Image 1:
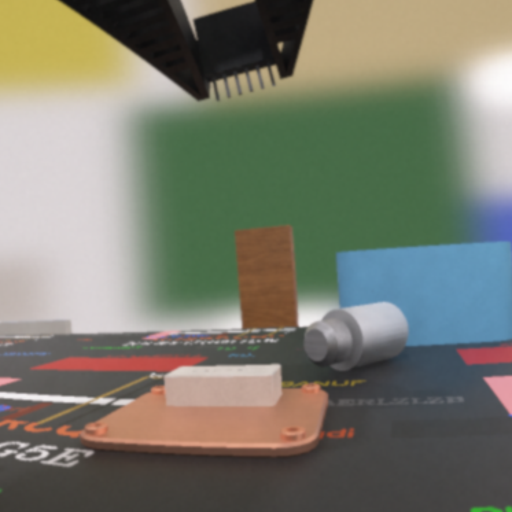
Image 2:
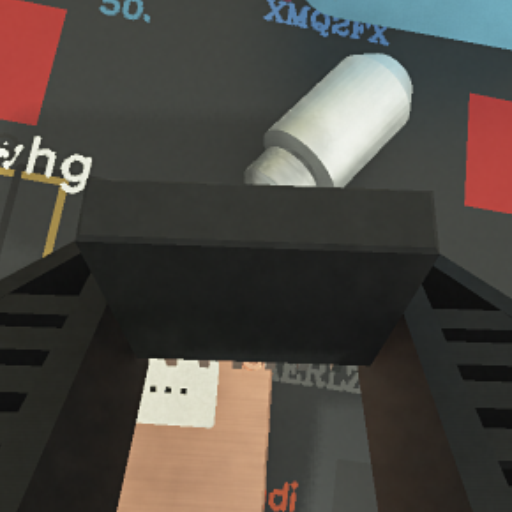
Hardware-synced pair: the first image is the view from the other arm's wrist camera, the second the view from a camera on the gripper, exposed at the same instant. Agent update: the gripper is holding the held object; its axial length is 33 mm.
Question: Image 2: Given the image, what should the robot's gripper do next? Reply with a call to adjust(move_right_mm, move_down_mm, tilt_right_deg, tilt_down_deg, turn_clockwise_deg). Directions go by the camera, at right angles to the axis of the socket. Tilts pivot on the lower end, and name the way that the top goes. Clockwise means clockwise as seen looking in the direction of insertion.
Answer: adjust(-14.1, -1.8, 7, 11, 1)
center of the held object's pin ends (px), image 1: (246, 92)
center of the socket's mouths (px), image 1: (223, 370)
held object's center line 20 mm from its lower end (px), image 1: (233, 41)
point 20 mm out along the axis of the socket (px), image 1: (218, 304)
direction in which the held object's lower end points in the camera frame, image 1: [0.13, 0.97, -0.18]
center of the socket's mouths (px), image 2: (145, 388)
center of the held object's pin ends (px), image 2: (253, 364)
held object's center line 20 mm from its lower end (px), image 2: (256, 292)
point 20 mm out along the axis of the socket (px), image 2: (142, 382)
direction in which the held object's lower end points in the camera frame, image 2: [-0.03, 0.45, 0.89]
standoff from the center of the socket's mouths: 82.8 mm
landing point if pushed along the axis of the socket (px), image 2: (206, 396)
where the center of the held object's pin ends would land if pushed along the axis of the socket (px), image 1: (269, 369)
